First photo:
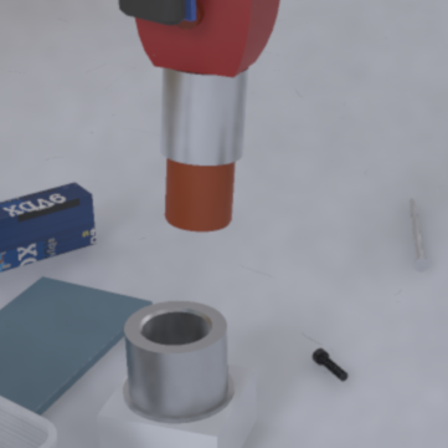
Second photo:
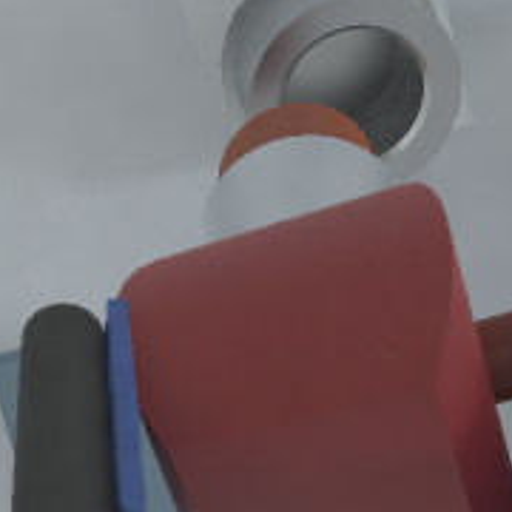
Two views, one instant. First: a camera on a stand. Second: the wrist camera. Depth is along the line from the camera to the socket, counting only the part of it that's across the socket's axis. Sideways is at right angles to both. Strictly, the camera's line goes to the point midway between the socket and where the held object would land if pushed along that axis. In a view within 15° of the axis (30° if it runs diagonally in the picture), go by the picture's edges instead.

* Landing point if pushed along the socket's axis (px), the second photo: (266, 105)
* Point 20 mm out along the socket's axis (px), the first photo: (173, 274)
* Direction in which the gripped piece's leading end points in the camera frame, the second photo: [0.17, -0.49, 0.85]
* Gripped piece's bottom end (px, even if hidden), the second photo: (295, 175)
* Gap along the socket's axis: 34.3 mm
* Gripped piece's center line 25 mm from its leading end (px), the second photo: (303, 238)

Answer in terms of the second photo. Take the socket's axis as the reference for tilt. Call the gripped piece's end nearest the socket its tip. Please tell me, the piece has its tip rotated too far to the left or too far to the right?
Too far to the right.
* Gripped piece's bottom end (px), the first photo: (198, 219)
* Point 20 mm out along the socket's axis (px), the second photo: (377, 138)
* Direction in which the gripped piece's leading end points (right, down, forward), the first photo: [-0.06, 0.90, 0.44]

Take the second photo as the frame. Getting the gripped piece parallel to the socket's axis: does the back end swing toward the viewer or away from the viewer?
Away
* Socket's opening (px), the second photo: (354, 100)
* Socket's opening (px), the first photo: (175, 326)
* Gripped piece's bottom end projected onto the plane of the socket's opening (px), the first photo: (201, 308)
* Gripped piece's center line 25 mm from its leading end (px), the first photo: (201, 148)
